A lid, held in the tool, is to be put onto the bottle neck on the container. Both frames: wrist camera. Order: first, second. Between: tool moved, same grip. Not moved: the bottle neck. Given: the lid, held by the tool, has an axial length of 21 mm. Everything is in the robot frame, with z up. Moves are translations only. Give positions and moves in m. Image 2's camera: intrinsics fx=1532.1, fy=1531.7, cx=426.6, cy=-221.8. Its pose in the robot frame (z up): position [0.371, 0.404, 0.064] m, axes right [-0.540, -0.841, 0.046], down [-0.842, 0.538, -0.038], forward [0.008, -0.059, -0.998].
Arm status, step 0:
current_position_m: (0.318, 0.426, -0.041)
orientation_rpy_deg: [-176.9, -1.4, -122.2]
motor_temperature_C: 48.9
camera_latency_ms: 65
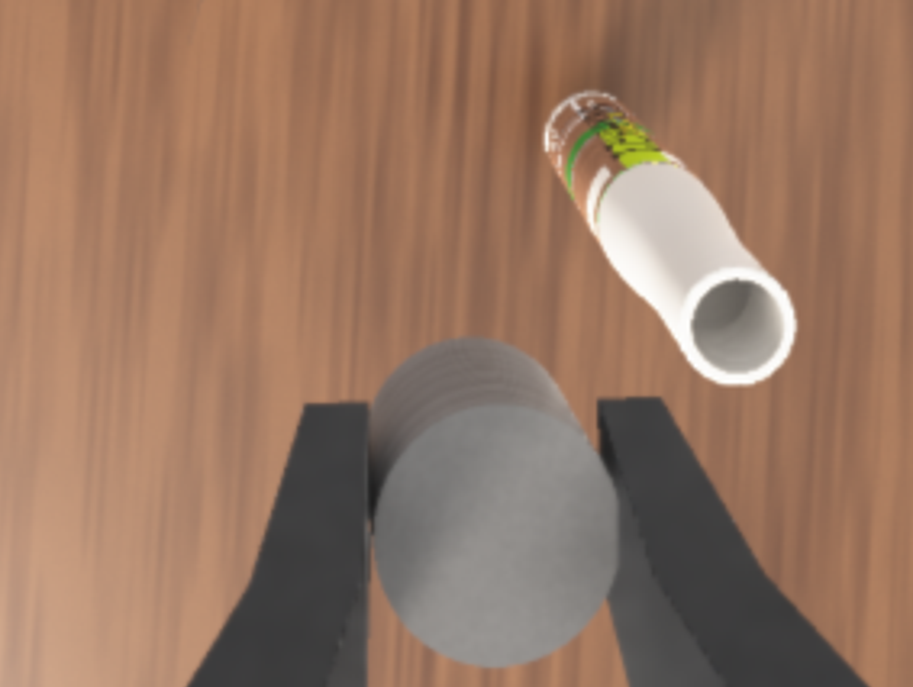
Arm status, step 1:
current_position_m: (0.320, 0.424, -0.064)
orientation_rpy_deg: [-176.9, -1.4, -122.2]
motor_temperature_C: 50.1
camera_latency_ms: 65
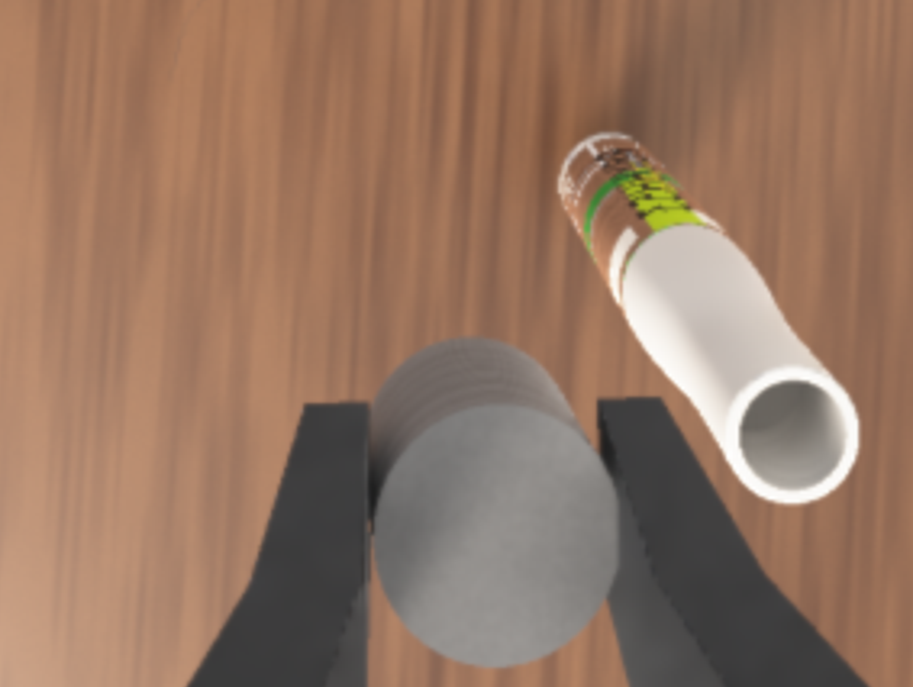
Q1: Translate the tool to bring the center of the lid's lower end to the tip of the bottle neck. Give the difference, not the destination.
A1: (-0.019, -0.025, -0.008)
